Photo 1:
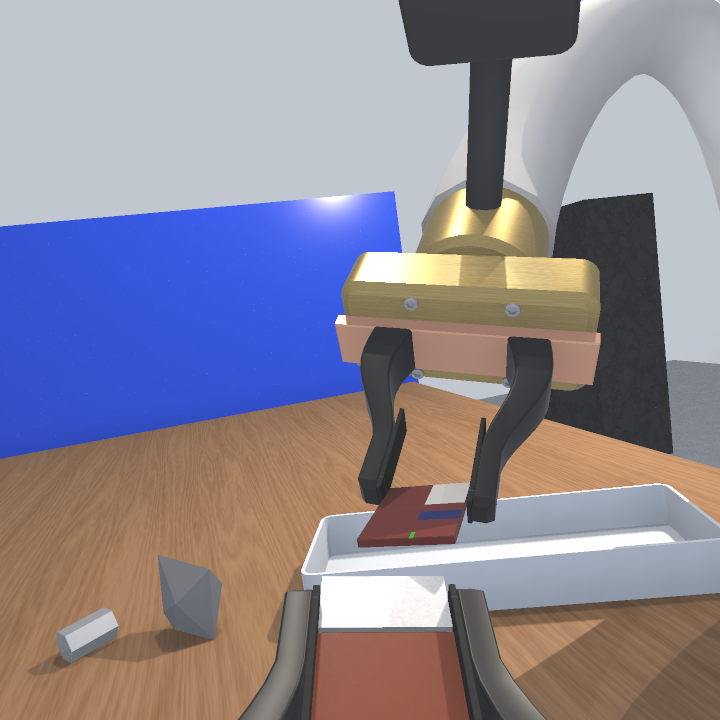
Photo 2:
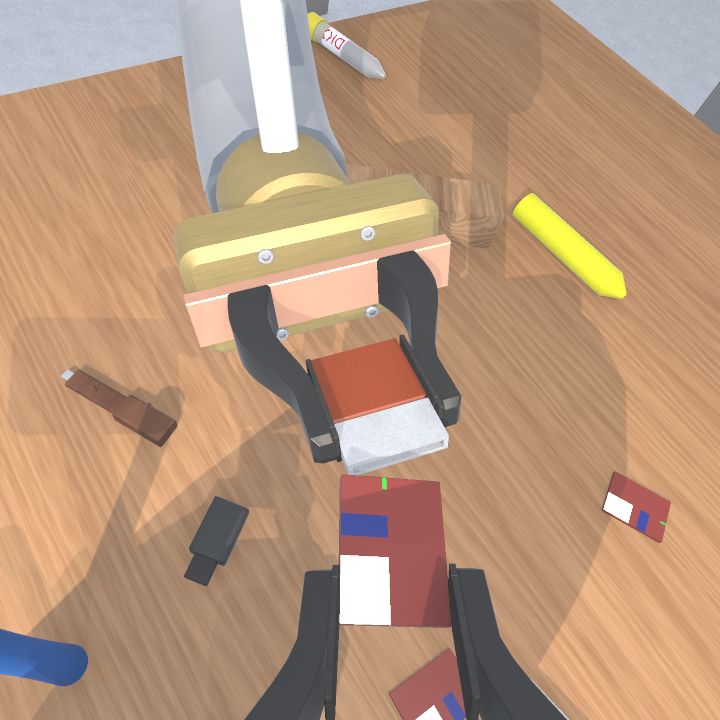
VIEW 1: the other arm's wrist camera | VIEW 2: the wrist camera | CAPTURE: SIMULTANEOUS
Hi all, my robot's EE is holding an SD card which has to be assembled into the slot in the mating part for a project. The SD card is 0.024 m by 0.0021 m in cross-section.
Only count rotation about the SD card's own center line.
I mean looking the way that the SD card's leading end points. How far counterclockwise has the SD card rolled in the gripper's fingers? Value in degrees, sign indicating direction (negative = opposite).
-13.5

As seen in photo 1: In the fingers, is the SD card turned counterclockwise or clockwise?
Counterclockwise
